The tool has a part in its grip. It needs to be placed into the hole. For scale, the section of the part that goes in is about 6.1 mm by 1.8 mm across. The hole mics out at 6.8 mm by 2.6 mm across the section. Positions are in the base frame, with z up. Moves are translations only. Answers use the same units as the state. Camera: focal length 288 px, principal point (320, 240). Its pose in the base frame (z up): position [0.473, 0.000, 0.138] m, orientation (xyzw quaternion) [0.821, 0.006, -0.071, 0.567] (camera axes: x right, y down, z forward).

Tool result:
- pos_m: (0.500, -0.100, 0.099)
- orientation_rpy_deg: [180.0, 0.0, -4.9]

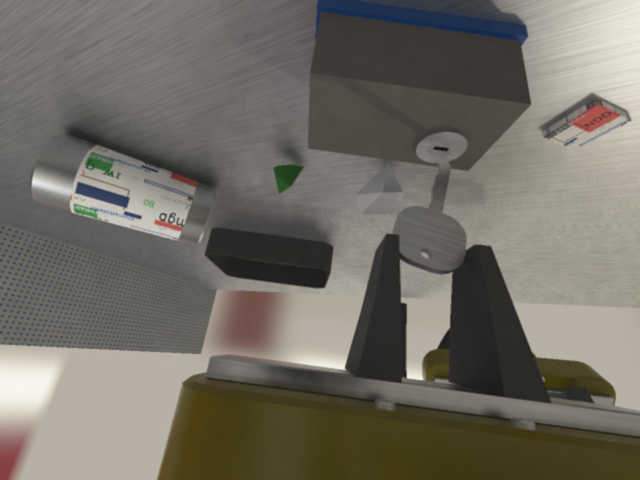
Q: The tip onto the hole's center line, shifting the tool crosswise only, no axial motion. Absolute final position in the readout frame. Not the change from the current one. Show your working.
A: Now at (0.500, -0.100, 0.099)
Move by (-0.001, 0.000, 0.000)
x: 0.500 - 0.001 = 0.499
y: -0.100 + 0.000 = -0.100
z: 0.099 + 0.000 = 0.099
Answer: (0.499, -0.100, 0.099)
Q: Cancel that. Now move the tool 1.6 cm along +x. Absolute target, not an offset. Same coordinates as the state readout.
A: (0.516, -0.100, 0.099)
